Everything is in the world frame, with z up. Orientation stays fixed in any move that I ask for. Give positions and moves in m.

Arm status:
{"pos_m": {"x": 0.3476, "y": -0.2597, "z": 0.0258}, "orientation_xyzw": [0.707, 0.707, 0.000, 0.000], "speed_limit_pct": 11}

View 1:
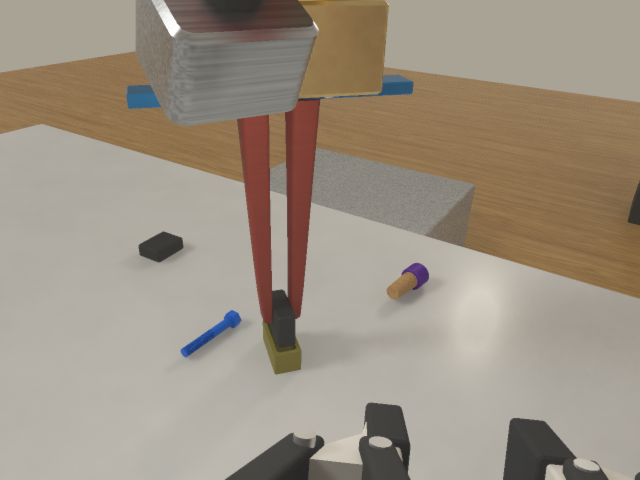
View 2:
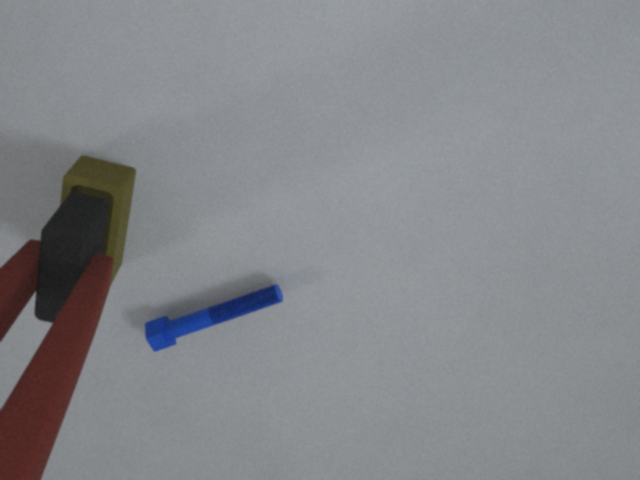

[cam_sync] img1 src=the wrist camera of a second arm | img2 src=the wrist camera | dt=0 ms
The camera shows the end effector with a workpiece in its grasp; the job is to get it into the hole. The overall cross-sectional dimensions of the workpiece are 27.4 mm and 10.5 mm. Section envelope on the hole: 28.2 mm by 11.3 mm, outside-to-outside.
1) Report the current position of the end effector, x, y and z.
{"x": 0.3476, "y": -0.2597, "z": 0.0258}

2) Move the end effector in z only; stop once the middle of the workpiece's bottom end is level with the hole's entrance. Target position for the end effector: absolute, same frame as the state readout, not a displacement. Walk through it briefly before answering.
Now at {"x": 0.3476, "y": -0.2597, "z": 0.0258}
Move by {"x": 0.0000, "y": 0.0000, "z": -0.0019}
x: 0.3476 + 0.0000 = 0.3476
y: -0.2597 + 0.0000 = -0.2597
z: 0.0258 - 0.0019 = 0.0239
Answer: {"x": 0.3476, "y": -0.2597, "z": 0.0239}
